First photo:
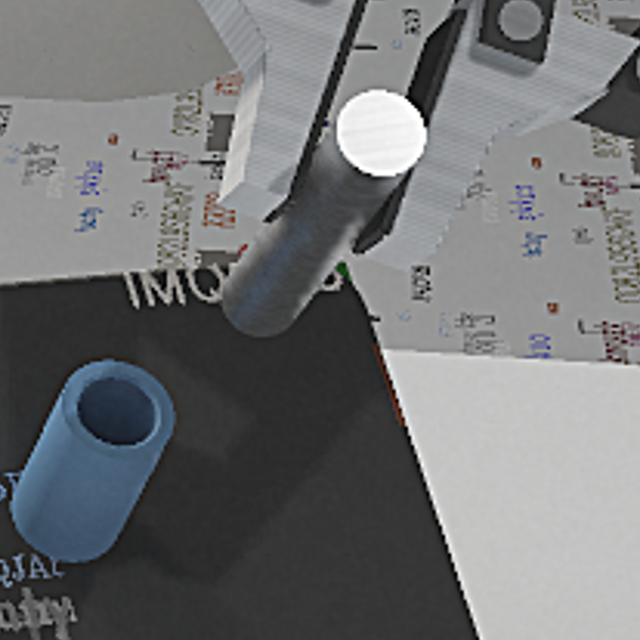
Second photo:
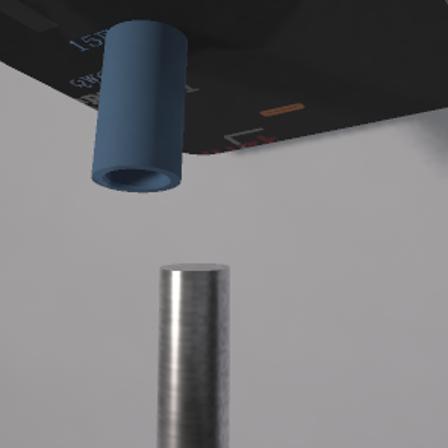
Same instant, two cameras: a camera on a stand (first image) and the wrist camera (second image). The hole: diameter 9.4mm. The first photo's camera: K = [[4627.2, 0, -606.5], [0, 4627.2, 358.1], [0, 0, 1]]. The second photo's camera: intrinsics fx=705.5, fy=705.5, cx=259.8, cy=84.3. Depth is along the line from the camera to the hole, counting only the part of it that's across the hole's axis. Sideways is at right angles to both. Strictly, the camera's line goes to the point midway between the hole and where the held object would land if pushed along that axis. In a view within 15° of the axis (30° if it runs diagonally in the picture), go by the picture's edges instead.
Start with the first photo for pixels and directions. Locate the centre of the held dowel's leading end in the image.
(260, 299)
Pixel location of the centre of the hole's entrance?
(118, 410)
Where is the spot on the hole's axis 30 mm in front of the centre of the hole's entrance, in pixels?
(188, 270)
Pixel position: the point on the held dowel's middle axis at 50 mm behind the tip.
(359, 162)
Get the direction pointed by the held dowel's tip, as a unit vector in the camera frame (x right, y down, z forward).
[-0.03, 0.27, 0.96]
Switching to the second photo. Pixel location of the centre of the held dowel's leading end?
(194, 266)
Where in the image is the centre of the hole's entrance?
(136, 179)
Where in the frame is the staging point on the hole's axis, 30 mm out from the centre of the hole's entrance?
(120, 394)
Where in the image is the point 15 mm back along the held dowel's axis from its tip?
(193, 388)
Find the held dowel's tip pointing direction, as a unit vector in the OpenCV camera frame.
[0.00, -0.99, 0.14]
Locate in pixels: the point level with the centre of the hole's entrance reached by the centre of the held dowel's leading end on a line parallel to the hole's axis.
(198, 155)
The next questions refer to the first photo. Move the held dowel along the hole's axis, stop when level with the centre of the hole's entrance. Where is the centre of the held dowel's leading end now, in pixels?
(223, 368)
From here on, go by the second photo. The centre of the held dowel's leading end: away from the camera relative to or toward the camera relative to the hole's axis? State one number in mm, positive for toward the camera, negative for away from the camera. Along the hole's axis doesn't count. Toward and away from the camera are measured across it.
12.1
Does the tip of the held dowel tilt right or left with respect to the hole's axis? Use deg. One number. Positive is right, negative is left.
-2
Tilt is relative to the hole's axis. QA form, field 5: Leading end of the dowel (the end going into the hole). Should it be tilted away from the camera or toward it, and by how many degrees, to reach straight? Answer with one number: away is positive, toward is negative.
17°
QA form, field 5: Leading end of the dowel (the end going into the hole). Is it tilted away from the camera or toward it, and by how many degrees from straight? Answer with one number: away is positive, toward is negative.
-17°
